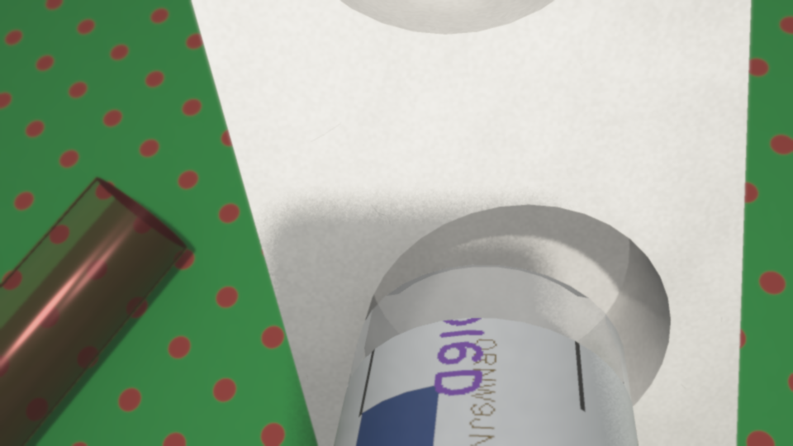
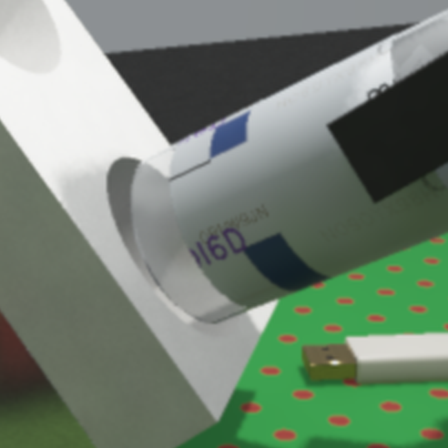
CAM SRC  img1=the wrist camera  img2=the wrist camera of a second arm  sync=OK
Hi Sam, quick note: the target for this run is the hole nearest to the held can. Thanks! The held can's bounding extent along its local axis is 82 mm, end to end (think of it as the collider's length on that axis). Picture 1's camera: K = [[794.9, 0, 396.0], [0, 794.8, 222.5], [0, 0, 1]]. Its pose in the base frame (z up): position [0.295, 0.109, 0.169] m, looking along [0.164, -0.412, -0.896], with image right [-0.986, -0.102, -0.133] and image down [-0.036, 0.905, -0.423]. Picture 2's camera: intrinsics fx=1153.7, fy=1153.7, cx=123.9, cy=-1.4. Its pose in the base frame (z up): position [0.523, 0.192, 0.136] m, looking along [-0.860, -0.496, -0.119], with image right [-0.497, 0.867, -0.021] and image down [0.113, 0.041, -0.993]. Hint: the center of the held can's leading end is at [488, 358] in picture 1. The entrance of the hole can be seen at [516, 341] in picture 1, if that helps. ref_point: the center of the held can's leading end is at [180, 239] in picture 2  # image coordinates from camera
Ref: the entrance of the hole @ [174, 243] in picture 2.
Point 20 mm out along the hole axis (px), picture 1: [537, 432]
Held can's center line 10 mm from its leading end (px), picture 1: [486, 410]
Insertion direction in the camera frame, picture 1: [0.00, -0.46, 0.89]
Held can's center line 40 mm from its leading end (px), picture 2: [332, 172]
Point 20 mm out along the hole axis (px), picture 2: [243, 197]
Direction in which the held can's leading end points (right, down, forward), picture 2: [-0.77, 0.45, 0.46]
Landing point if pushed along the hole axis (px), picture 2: [168, 248]
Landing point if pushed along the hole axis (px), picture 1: [485, 343]
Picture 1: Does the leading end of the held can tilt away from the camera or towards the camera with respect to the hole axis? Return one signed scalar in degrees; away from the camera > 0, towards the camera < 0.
-7
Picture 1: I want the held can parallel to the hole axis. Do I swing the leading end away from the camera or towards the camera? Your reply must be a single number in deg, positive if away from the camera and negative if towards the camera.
7
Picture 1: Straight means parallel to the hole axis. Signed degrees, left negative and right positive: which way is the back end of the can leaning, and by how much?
-9°
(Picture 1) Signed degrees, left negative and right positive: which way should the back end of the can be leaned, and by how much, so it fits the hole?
+9°
